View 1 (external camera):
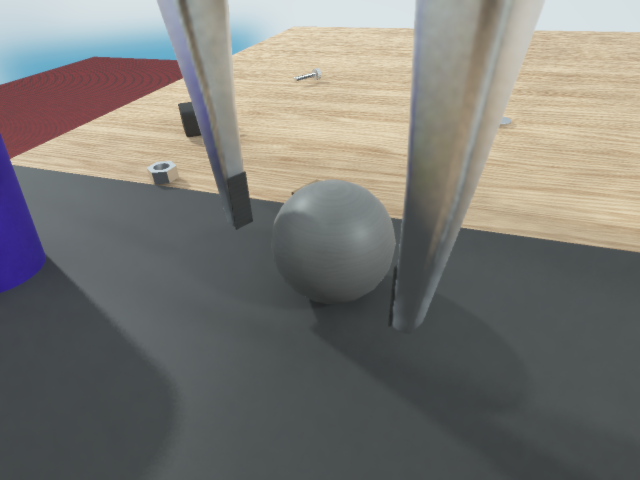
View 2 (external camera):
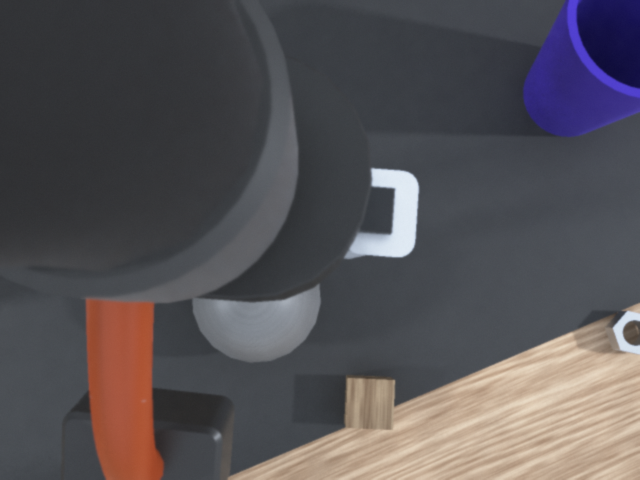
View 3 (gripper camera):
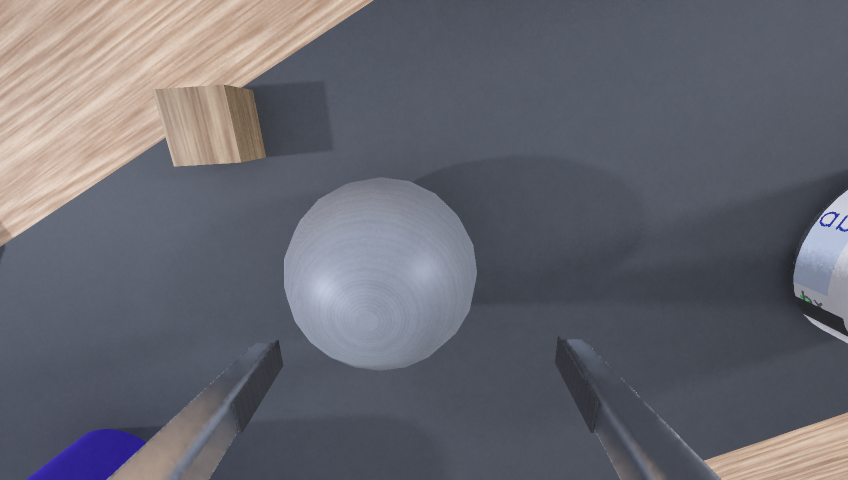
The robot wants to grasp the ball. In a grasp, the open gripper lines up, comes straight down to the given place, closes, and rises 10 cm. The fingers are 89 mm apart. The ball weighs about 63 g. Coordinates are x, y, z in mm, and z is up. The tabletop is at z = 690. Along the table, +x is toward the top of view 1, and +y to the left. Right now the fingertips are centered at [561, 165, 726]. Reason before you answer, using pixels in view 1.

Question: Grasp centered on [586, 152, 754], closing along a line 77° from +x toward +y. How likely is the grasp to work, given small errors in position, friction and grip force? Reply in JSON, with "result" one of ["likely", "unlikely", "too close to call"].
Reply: Open fingertips: [240, 167] and [445, 183]
Their height above the table: 64 mm
Way in: clear.
Between the pads: nothing. They close 6 mm short of it.
Answer: {"result": "unlikely"}
